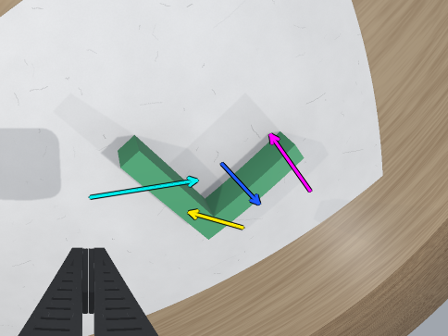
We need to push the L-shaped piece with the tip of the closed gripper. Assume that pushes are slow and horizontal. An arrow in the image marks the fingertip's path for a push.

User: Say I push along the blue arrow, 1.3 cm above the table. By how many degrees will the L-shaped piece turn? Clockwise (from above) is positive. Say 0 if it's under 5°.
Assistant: 21
